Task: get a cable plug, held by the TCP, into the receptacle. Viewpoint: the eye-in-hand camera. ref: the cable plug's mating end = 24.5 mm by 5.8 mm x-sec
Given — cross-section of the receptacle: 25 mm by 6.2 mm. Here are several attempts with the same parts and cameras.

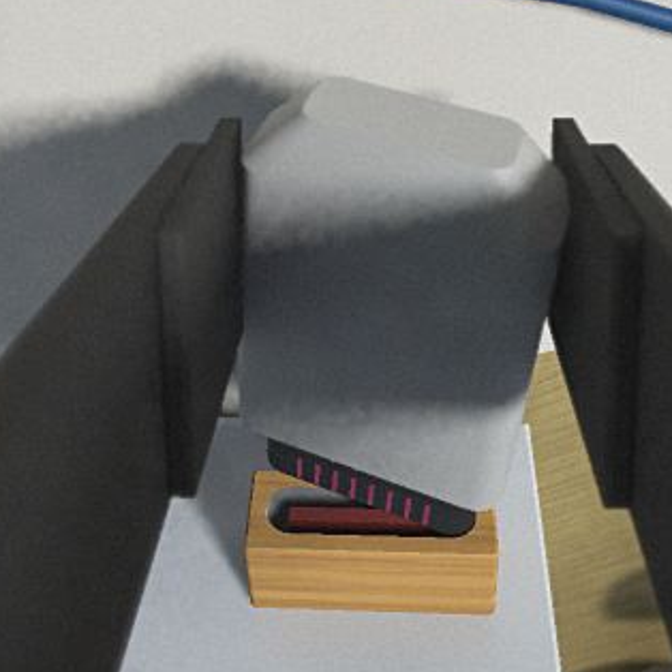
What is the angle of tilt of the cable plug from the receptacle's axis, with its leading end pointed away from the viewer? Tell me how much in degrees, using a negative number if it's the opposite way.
0.3
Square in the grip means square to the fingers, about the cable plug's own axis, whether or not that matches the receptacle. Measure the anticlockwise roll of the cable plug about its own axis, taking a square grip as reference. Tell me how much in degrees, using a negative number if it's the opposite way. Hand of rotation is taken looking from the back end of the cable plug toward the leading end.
-17.5
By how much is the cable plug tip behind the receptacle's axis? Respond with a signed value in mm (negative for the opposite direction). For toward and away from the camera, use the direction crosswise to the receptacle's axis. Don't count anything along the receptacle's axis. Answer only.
-2.2
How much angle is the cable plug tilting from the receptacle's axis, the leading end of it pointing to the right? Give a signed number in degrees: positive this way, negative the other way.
-5.2
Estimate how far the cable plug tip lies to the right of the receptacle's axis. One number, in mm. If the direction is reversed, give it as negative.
-0.2
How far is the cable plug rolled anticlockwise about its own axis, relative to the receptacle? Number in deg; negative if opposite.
-17.5
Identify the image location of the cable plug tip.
(368, 482)
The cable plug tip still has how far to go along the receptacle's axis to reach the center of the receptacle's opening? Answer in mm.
8.7 mm

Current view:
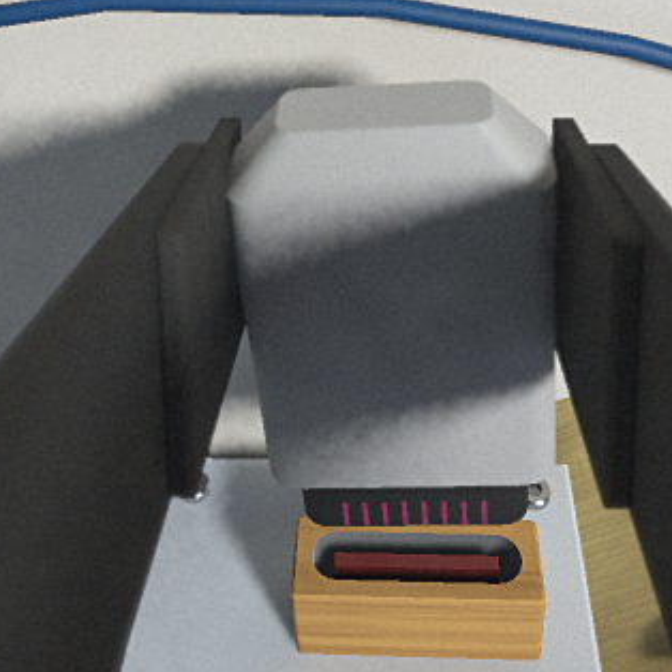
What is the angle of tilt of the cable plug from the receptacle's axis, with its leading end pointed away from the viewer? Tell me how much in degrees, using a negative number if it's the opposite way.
-4.0
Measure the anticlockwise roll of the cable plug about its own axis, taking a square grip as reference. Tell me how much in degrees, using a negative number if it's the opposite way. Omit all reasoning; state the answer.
-0.1
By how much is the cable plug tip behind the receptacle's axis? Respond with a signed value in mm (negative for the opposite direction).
-3.3
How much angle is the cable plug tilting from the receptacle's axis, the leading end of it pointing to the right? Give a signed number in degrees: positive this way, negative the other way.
2.8
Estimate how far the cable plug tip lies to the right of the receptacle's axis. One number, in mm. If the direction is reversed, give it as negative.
-0.1
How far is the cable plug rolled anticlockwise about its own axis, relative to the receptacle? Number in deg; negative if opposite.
0.0
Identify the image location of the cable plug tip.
(415, 504)
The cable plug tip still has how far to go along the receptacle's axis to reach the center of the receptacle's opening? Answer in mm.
14.6 mm

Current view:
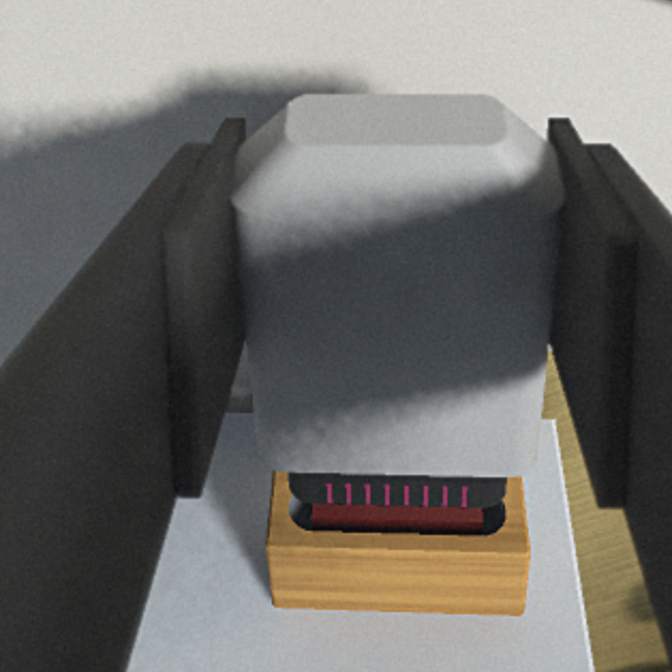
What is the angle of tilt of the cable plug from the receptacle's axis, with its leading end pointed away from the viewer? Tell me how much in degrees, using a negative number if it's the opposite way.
0.0
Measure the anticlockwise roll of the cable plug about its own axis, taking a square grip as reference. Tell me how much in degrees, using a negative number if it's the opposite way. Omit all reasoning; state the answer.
0.0
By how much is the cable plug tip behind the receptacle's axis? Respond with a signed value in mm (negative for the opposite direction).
0.0
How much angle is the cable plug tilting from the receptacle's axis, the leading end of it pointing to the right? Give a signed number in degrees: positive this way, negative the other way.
0.0
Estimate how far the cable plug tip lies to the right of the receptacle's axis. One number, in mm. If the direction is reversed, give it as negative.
0.0
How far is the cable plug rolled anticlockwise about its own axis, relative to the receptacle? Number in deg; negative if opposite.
0.0
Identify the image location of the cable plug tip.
(396, 484)
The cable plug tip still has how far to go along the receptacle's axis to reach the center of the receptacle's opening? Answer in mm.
4.5 mm

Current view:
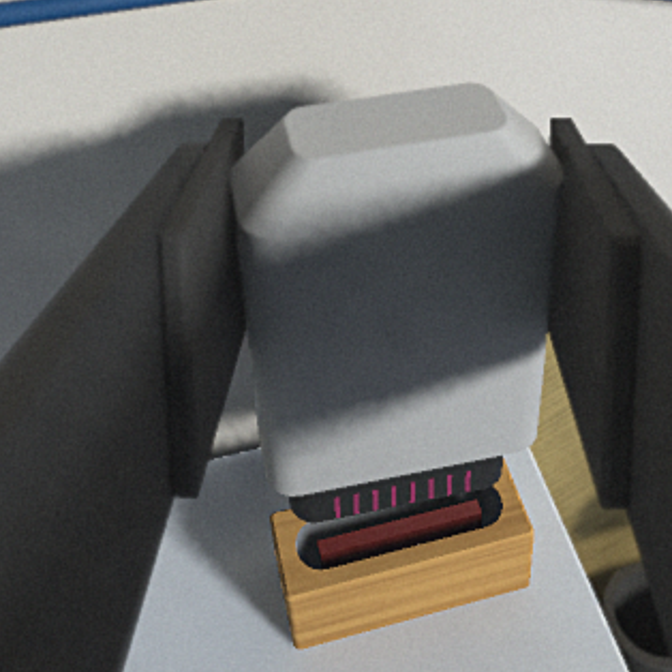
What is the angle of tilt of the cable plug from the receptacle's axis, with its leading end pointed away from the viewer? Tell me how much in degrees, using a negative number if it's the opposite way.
-3.5
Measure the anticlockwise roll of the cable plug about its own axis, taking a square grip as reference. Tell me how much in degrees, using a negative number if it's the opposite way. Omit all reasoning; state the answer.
14.3
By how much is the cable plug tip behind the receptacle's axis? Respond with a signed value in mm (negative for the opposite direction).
0.0
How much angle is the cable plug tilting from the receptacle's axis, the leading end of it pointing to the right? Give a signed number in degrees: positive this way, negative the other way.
-1.4
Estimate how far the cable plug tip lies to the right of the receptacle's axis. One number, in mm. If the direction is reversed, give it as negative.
-0.2
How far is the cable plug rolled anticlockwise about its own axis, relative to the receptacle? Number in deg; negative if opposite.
-1.8
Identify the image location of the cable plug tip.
(396, 484)
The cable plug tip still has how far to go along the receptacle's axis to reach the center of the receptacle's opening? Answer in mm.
8.1 mm

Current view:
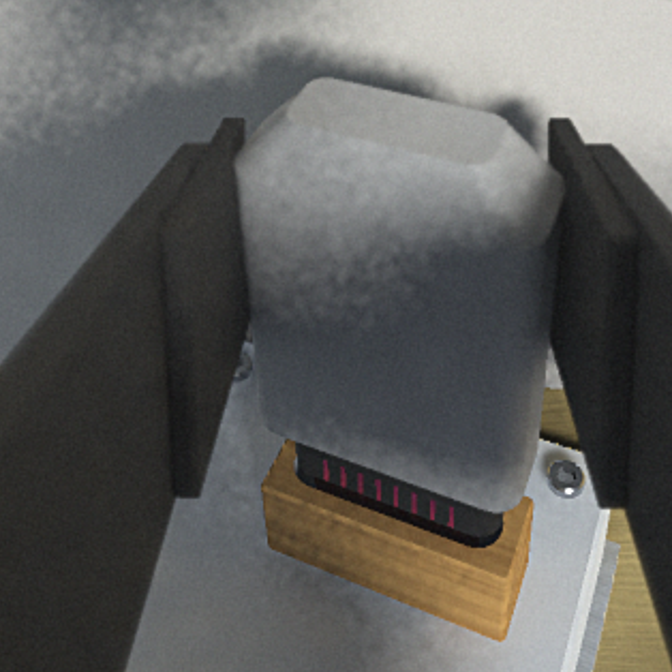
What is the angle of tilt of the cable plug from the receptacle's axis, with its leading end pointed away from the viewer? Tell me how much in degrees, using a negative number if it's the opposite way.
-0.3
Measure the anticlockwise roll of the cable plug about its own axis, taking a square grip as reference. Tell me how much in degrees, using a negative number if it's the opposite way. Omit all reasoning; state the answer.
-21.1
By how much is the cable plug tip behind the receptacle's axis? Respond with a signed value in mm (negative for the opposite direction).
-0.1
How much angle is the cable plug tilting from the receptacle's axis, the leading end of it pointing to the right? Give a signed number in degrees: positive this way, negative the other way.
-0.3
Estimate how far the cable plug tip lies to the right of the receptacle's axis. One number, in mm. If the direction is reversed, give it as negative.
0.2
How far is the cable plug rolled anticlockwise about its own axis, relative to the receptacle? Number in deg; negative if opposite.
0.0
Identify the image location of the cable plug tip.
(396, 484)
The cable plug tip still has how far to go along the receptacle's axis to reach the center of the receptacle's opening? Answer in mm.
1.6 mm

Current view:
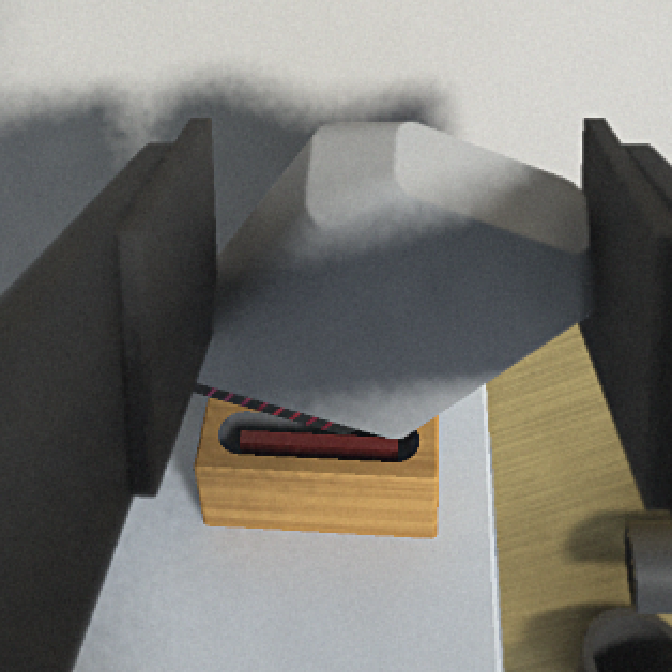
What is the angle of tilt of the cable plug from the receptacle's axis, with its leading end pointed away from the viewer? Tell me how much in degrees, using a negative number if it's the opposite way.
20.6
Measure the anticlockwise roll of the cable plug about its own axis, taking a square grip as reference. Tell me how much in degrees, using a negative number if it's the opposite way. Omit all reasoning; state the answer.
-4.1
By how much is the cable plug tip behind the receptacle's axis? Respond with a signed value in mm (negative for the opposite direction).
1.0
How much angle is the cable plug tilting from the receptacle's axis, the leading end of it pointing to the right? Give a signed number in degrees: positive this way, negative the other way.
-24.9
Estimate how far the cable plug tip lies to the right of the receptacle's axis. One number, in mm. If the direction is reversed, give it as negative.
-5.6
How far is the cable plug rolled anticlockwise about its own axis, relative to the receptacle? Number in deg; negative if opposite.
1.8
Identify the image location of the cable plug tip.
(268, 390)
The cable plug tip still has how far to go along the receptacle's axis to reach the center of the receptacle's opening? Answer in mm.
8.4 mm

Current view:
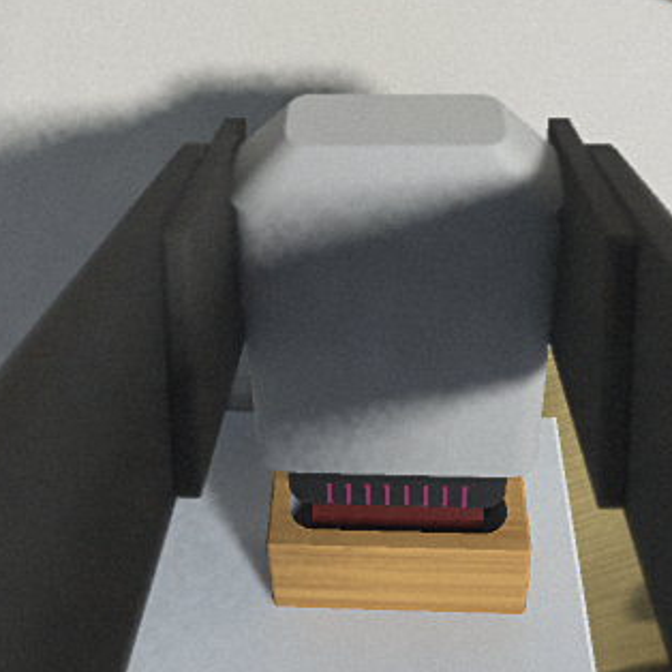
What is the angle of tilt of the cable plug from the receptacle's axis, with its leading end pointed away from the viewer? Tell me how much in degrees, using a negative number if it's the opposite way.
0.2
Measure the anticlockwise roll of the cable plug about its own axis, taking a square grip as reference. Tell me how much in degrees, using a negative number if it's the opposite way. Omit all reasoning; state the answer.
0.0
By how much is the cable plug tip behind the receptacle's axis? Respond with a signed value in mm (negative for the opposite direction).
0.0
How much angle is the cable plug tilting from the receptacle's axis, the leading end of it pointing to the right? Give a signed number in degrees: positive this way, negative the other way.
-0.1
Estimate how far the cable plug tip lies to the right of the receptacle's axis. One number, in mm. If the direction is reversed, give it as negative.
-0.1
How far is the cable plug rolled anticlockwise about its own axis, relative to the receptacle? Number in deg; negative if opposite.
0.0
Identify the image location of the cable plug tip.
(396, 484)
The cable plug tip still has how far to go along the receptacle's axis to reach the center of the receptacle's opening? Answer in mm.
4.1 mm

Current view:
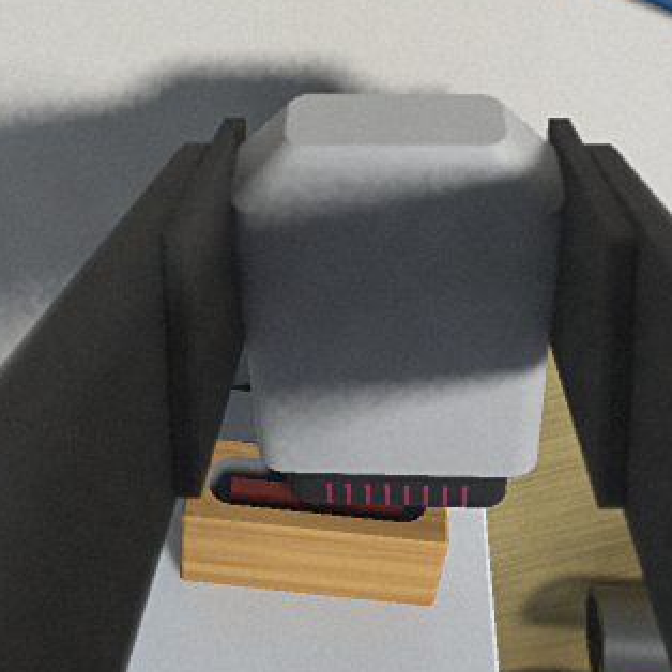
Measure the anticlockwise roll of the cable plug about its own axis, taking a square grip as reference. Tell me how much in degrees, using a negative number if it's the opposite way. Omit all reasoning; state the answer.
0.0
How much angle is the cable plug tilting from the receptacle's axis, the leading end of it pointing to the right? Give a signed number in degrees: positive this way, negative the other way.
7.2
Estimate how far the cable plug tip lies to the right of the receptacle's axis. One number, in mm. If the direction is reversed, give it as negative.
8.6
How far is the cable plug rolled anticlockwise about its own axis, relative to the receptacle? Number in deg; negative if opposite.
0.0
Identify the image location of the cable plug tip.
(396, 484)
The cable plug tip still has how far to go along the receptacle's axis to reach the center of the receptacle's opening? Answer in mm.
1.7 mm
